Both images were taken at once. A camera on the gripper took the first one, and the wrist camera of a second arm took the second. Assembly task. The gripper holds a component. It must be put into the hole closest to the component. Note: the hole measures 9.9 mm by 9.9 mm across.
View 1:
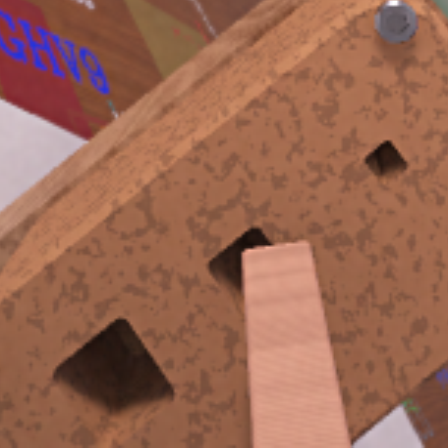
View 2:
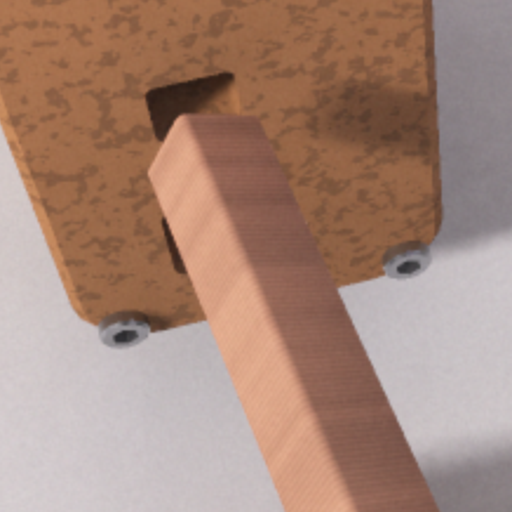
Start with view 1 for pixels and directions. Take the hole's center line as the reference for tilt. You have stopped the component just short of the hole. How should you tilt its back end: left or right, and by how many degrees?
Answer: Left, 6°
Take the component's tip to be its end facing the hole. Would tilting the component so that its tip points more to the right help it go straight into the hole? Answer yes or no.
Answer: yes
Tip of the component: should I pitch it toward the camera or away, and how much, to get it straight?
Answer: Away, 5°
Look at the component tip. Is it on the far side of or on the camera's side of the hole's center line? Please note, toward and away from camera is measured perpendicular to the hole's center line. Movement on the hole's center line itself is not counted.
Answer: camera's side
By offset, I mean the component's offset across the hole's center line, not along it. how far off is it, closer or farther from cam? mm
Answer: closer, 4 mm
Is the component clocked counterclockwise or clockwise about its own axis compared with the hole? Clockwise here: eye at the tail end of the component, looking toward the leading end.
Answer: clockwise
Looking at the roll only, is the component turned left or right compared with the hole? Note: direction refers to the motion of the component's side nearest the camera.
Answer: right
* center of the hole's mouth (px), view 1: [250, 272]
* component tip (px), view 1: [280, 280]
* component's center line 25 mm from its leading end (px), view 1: [299, 427]
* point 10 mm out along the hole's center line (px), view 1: [246, 310]
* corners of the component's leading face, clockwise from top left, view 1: [240, 250], [310, 240], [319, 310], [249, 321]
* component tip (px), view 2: [203, 146]
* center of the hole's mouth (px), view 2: [195, 107]
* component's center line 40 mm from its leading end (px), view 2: [344, 473]
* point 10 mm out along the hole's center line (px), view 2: [212, 181]
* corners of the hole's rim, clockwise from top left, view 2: [143, 90], [234, 70], [244, 123], [157, 144]
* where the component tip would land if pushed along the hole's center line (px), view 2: [186, 75]
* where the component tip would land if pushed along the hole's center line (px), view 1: [281, 247]
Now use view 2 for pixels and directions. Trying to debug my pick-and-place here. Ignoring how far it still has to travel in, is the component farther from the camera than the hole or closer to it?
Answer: Closer
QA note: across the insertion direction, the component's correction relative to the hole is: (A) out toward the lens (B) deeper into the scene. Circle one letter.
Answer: B
